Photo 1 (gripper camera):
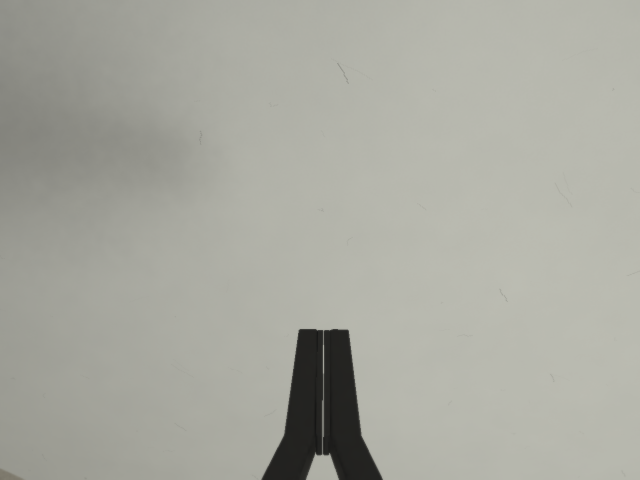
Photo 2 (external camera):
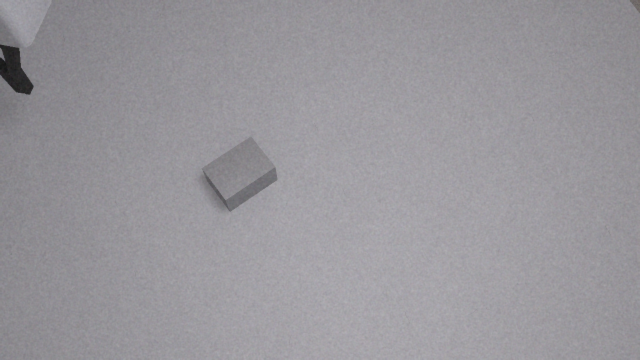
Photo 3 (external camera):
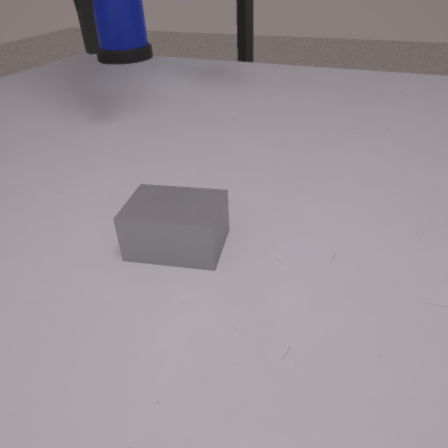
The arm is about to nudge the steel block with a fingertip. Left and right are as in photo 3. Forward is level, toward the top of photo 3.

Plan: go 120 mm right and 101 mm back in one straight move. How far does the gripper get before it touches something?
All the way
